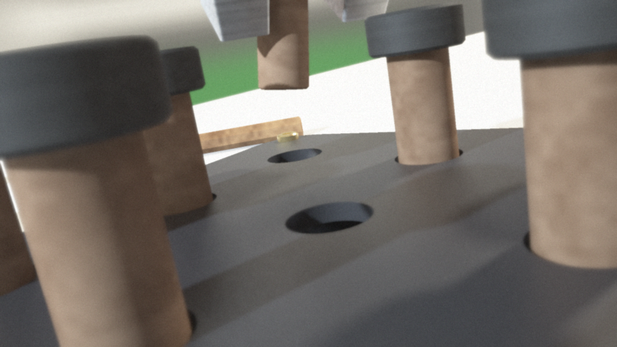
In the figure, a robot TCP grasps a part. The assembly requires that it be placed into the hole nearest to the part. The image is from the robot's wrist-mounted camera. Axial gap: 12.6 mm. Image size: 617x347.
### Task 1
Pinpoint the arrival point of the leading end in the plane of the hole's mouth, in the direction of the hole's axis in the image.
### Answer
[295, 156]
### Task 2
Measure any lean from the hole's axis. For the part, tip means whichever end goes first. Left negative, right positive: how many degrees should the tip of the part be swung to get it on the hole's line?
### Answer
9°
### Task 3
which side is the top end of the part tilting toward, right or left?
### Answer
right
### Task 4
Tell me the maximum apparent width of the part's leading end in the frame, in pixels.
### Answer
45 px
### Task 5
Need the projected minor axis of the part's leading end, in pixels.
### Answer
1 px
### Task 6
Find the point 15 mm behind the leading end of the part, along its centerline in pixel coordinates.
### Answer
[282, 3]
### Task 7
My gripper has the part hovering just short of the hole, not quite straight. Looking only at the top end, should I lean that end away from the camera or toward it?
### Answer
Toward the camera.
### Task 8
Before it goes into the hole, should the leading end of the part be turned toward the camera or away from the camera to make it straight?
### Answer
away
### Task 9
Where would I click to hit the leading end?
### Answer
[284, 89]
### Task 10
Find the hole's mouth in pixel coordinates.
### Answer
[294, 155]
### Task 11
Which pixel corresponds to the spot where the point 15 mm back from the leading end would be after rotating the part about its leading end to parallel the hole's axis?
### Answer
[269, 4]
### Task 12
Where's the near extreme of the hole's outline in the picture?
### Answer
[295, 161]
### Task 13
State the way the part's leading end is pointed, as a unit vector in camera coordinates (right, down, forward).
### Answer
[0.01, 0.98, 0.19]
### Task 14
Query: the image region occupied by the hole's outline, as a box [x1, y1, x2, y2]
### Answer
[267, 148, 322, 163]
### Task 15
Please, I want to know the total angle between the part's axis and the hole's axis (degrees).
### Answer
9 degrees
